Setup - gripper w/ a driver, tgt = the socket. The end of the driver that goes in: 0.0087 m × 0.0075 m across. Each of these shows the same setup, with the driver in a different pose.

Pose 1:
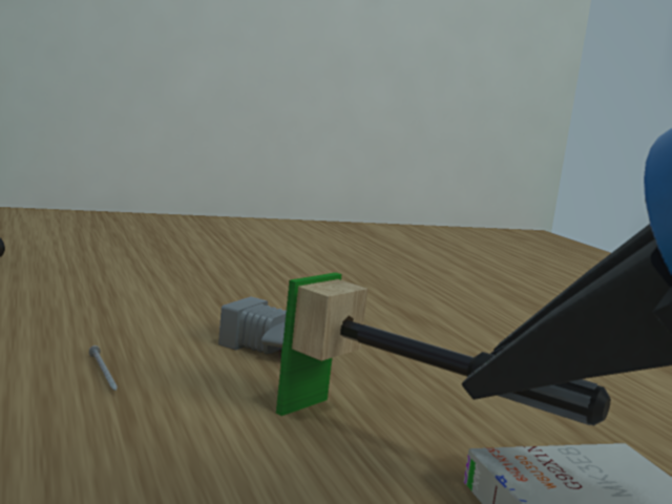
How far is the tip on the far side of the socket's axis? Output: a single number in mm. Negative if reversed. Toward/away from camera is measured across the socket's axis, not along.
-5.2
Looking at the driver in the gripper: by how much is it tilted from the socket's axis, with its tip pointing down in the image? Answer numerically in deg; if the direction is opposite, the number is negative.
2
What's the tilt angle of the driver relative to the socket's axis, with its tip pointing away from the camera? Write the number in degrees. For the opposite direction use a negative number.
-5
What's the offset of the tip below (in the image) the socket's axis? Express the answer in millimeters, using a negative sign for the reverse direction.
2.0
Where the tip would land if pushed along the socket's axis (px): x=339, y=326

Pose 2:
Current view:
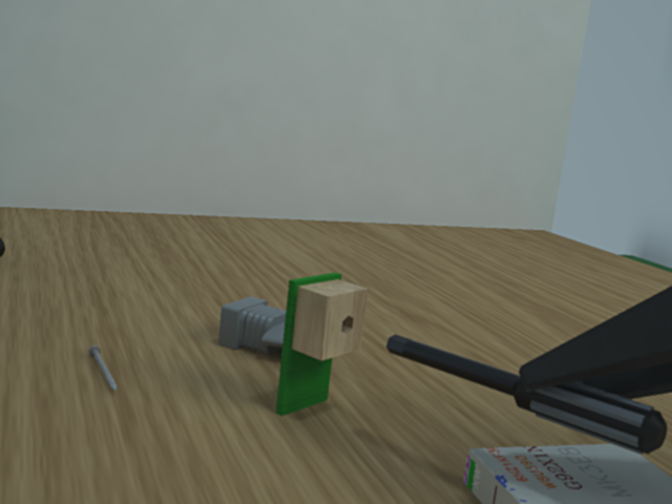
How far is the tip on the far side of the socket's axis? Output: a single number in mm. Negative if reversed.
-1.2
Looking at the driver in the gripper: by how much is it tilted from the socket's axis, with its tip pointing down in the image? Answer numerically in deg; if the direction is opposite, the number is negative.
1
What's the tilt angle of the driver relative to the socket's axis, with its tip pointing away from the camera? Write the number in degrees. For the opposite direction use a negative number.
4
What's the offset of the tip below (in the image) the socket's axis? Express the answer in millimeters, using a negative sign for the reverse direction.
1.1
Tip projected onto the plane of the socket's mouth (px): x=345, y=326

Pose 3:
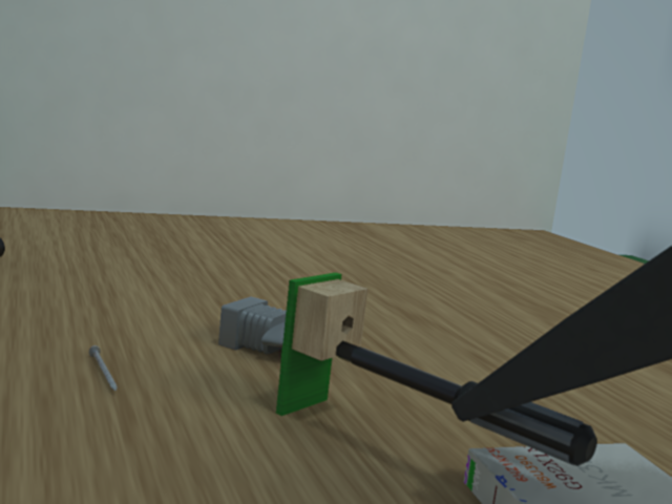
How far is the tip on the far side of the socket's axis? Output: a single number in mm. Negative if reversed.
-7.2
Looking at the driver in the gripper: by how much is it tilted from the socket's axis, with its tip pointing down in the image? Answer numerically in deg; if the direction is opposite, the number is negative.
0
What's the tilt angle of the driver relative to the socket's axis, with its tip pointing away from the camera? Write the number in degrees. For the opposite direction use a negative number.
1
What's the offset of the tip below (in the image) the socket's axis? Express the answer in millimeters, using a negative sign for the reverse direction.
11.5
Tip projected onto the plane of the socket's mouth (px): x=330, y=345

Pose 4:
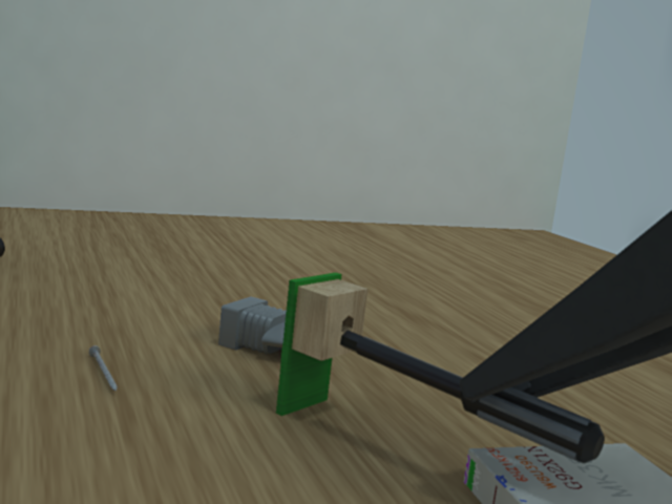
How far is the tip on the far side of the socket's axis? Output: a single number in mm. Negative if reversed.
-8.6
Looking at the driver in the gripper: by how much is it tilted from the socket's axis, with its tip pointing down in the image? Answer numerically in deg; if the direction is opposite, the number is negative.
-2
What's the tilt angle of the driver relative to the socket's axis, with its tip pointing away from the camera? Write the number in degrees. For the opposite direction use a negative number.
-1
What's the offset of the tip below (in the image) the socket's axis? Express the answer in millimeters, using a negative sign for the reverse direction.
6.2
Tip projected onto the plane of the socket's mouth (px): x=332, y=333
